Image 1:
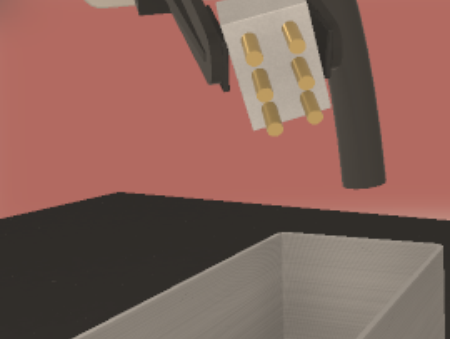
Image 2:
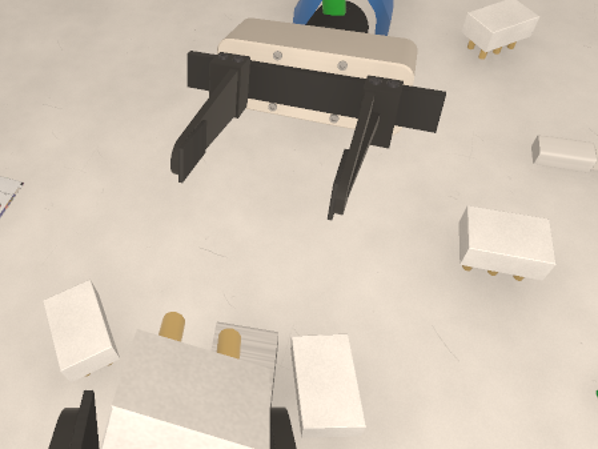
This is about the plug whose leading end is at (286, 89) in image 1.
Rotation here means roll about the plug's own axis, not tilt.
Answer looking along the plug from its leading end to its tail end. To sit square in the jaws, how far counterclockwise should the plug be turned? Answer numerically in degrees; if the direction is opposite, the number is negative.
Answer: -14.5
